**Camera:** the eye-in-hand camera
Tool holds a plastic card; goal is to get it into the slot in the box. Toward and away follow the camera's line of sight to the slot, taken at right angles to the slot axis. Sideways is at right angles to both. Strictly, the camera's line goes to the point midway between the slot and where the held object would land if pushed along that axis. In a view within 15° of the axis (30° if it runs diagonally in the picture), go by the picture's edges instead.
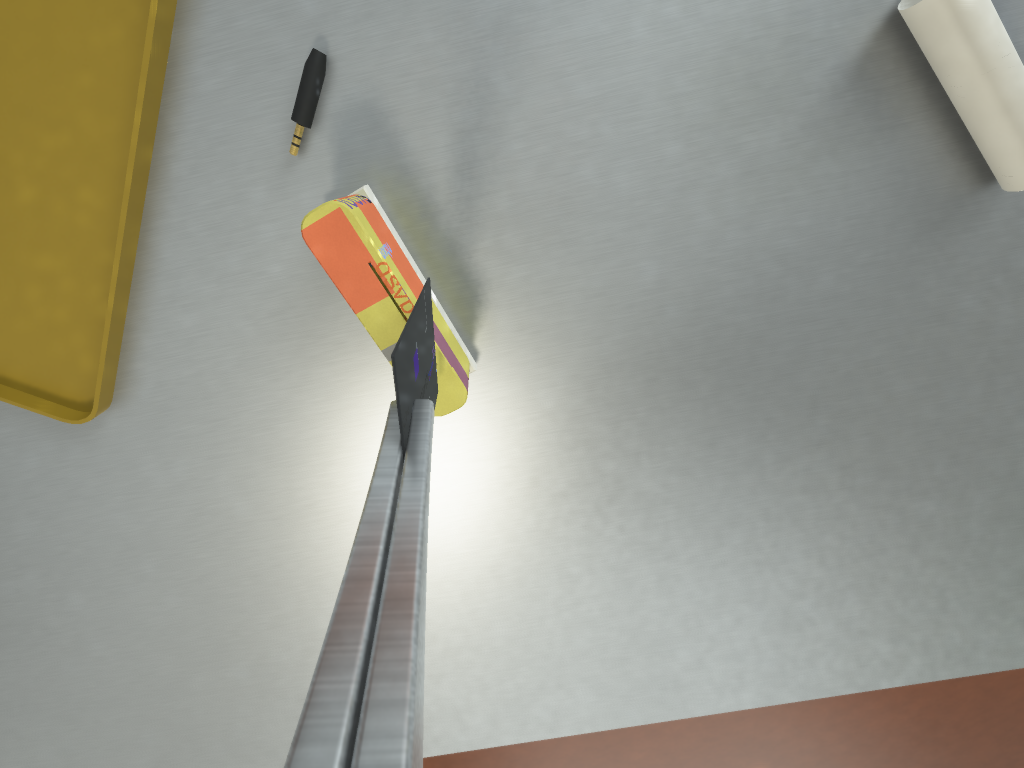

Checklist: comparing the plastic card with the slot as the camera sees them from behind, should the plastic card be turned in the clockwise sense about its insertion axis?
No
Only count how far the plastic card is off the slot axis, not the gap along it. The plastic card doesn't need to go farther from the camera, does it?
No, it doesn't.
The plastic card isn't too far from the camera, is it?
Yes, it is.
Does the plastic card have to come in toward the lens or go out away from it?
in
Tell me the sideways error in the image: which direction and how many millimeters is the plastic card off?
Right, 15.4 mm
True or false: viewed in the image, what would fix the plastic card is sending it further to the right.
False
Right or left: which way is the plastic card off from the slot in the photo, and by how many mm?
Right, 15.4 mm
